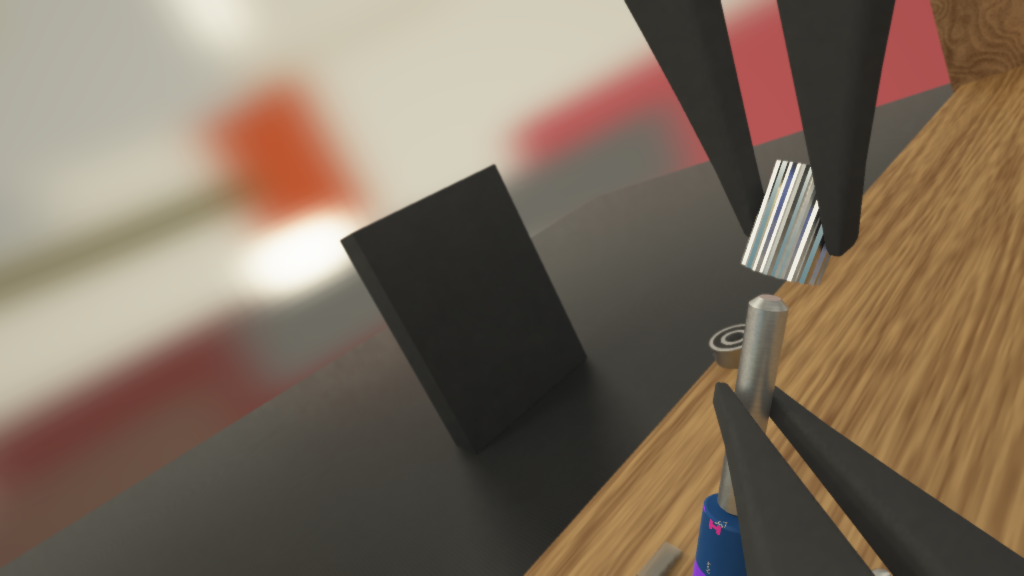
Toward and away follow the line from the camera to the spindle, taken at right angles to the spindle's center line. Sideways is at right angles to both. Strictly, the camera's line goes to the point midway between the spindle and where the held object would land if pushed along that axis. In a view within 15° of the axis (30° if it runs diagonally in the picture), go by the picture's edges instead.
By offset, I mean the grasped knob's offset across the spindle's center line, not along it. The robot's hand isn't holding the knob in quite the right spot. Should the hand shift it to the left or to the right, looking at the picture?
It should shift it to the left.
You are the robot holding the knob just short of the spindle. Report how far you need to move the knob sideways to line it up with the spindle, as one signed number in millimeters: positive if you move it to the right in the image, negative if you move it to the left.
-0.9 mm
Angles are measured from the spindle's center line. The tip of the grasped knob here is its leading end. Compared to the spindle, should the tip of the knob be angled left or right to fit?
Right.
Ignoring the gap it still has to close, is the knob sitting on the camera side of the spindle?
No
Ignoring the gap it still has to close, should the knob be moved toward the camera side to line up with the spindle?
Yes
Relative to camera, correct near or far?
Near
